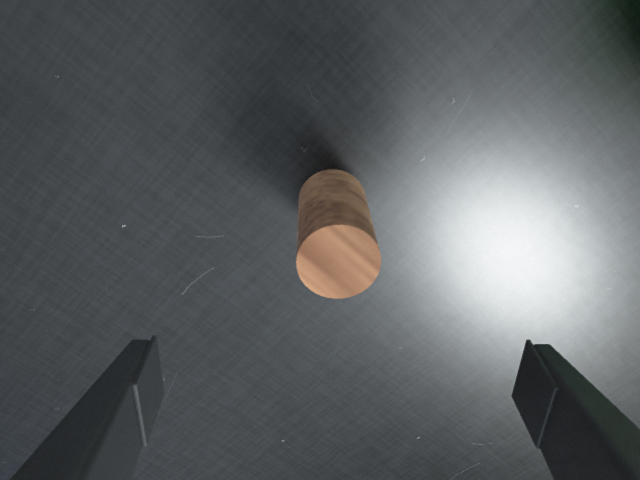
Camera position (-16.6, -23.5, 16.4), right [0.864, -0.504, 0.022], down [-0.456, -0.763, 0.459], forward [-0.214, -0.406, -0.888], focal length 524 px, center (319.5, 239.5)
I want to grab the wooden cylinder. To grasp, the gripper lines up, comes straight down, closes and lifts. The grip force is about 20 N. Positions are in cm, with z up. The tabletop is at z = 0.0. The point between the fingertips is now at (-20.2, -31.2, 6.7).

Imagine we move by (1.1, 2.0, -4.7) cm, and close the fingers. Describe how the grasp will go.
It's held firmly, and lifts cleanly.

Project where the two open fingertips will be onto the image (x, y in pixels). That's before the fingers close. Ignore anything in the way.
(189, 199) and (475, 205)

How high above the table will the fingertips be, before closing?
1.9 cm

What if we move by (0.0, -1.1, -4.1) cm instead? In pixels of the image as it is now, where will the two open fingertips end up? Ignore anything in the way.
(215, 301) and (484, 305)

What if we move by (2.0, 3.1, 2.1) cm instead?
(109, 281) and (608, 288)

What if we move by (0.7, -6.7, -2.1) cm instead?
(324, 452) and (586, 453)

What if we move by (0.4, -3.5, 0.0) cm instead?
(256, 447) and (577, 449)

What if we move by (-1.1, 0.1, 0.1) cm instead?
(120, 384) and (474, 387)

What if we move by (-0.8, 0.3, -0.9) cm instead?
(137, 344) and (472, 348)

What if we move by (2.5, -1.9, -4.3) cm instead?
(296, 281) and (564, 285)

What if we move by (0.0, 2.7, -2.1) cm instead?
(115, 238) and (452, 244)
